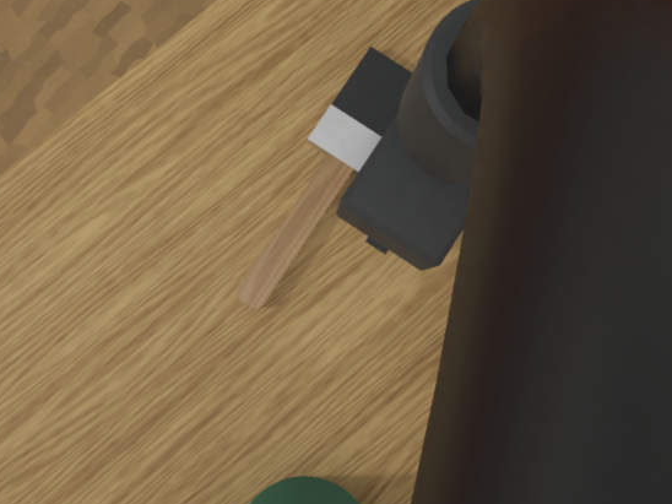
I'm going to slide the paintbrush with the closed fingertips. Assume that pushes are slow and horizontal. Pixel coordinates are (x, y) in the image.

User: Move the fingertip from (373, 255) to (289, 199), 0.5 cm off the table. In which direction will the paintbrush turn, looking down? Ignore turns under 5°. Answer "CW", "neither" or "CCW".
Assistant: CW
